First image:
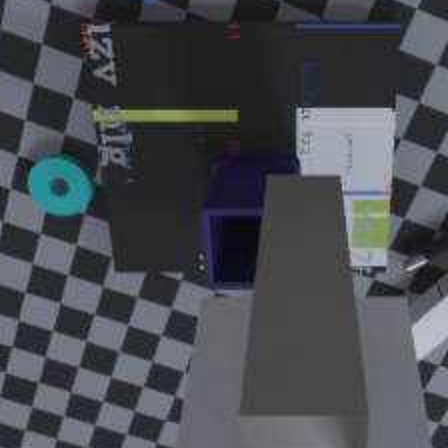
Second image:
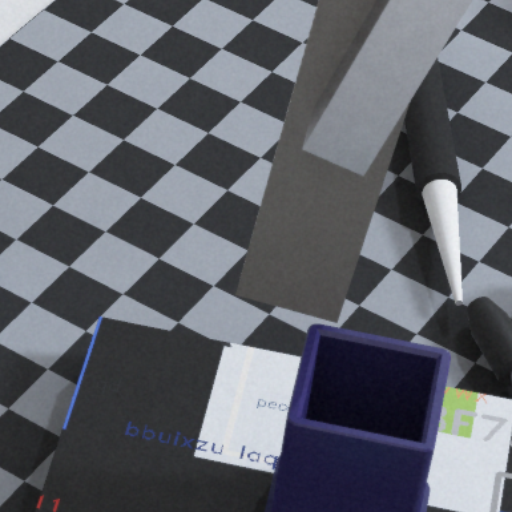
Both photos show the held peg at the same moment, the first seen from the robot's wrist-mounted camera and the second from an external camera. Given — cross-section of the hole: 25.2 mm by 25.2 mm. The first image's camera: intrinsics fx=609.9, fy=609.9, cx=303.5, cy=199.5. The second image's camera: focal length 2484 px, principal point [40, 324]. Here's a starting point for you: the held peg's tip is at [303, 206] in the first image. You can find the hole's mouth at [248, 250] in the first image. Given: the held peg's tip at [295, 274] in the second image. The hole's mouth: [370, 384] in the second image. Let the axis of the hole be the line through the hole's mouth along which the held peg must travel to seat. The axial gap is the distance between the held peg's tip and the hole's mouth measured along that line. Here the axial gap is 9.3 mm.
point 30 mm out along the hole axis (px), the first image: [239, 298]
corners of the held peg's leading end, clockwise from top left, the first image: [267, 174], [340, 174], [338, 236], [269, 236]
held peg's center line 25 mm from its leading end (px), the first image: [303, 251]
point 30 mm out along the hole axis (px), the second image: [390, 281]
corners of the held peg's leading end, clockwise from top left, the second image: [254, 226], [353, 254], [337, 323], [235, 295]
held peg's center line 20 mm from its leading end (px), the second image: [315, 206]
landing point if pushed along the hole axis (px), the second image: [290, 305]
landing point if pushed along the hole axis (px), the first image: [304, 195]

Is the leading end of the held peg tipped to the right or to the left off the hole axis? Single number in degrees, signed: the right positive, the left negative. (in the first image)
-1

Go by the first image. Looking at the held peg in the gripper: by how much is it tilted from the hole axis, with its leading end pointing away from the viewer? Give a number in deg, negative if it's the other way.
-6

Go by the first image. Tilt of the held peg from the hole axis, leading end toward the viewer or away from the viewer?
toward

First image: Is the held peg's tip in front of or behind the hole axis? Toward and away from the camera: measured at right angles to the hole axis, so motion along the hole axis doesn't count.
in front

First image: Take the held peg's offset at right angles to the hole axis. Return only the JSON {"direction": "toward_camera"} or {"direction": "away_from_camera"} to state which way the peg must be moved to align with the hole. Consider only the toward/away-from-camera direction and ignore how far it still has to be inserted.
{"direction": "away_from_camera"}

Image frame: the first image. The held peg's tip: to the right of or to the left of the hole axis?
right

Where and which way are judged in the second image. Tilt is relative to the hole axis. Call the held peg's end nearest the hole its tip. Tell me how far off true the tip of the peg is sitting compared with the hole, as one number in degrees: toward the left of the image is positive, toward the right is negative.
6°

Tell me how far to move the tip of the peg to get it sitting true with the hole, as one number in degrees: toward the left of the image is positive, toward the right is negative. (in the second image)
-6°
